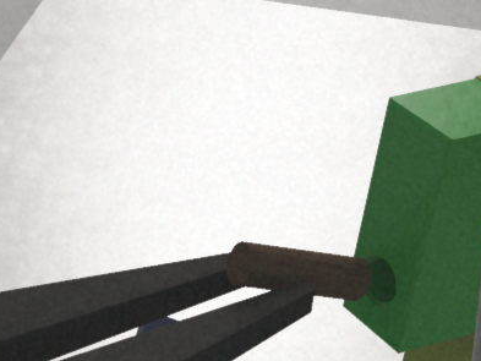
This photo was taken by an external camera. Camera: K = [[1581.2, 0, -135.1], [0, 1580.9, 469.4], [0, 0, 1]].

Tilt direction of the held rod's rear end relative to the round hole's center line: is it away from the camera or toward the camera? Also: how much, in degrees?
Toward, 4 degrees

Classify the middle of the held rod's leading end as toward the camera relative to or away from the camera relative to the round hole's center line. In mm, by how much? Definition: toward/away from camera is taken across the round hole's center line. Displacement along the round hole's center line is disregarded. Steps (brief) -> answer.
Tip at [357, 279], round hole at [378, 281]
Gap along the axis ≈ 4.8 mm
Pushed straight in, it lands at [370, 276]
Its miss has a component of 7.3 px away from the camera
Scale that way ≈ 2.03 px/mm
Offset = 7.3 / 2.03 = 3.6 mm
=> Away, 3.6 mm
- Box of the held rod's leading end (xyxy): [343, 257, 371, 300]
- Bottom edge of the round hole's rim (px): [384, 303]
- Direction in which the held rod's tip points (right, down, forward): [0.93, 0.07, 0.35]
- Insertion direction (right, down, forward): [0.92, -0.25, 0.29]
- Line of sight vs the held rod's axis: 53 degrees
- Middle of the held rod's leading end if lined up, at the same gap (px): [365, 284]
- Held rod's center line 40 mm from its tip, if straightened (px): [245, 307]
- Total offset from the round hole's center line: 4.3 mm
